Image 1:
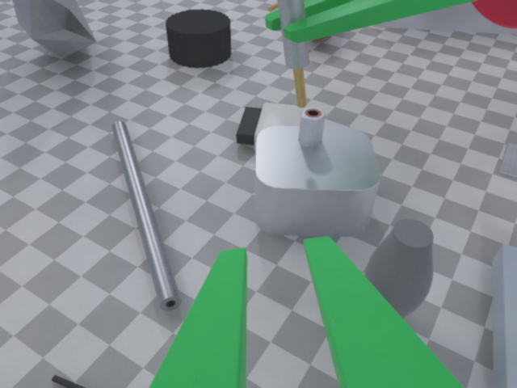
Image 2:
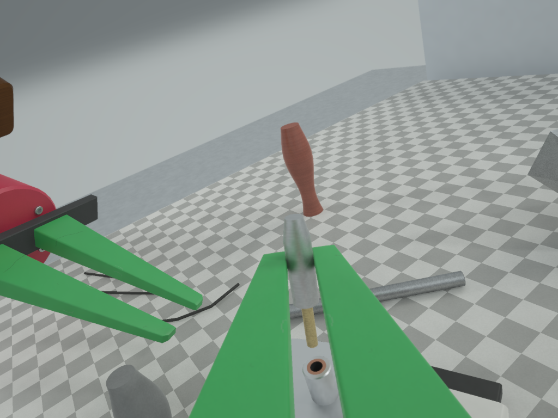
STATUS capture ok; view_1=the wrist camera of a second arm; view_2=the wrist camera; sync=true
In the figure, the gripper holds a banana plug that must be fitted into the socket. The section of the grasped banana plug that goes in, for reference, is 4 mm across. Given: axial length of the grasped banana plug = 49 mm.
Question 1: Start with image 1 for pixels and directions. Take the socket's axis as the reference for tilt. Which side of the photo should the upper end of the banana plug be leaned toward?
The right.

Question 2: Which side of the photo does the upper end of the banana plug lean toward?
The left.

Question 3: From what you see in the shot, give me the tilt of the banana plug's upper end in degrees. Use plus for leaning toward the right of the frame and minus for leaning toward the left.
-10°

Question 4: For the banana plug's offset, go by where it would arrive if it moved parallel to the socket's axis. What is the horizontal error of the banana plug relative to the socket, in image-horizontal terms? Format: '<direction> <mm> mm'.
left 4.8 mm

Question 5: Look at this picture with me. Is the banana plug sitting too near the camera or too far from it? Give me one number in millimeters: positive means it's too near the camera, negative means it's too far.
+2.7 mm

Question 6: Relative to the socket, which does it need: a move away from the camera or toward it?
away

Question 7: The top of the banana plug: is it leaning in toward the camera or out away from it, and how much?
Out away from the camera, 2 degrees

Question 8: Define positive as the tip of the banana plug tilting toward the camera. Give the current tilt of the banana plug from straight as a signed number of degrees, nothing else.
2
